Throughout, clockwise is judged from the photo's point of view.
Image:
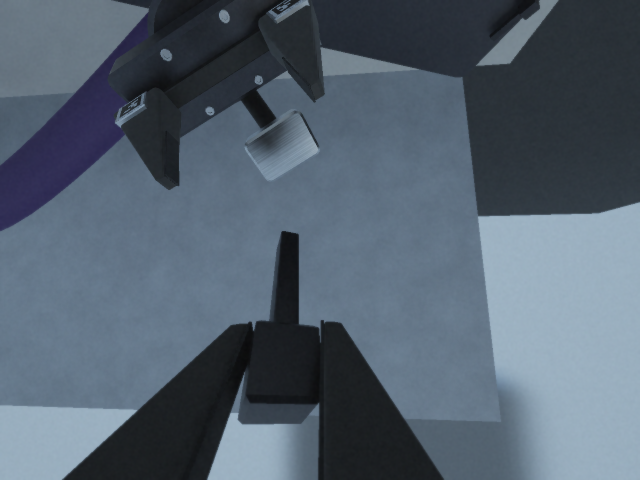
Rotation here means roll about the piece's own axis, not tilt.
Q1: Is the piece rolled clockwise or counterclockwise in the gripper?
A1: Clockwise
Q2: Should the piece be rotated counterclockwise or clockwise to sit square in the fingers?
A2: Counterclockwise
